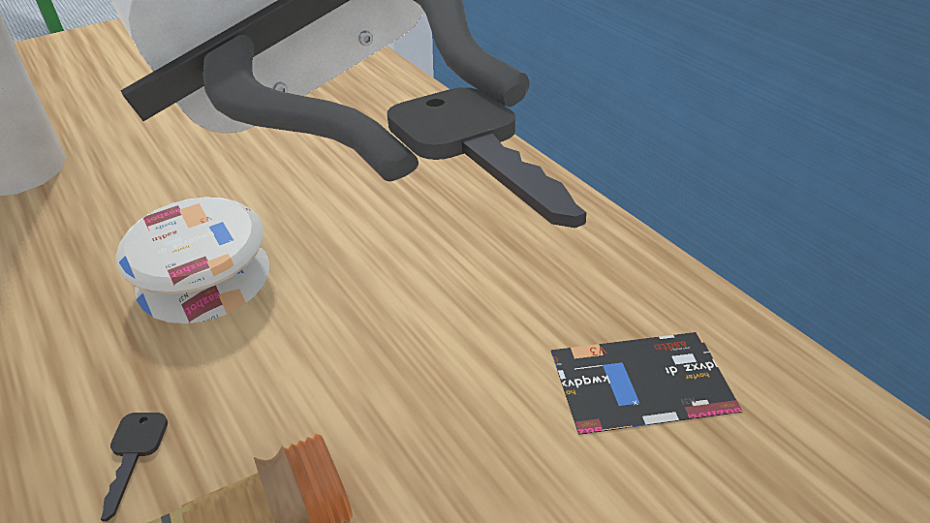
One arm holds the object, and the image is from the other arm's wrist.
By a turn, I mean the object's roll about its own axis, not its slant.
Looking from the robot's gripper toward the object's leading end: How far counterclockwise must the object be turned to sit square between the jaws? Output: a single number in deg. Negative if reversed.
-17.2
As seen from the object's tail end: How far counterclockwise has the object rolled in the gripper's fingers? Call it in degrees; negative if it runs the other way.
+17.2
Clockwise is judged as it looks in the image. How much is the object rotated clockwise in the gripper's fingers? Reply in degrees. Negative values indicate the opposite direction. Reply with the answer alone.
+17.2
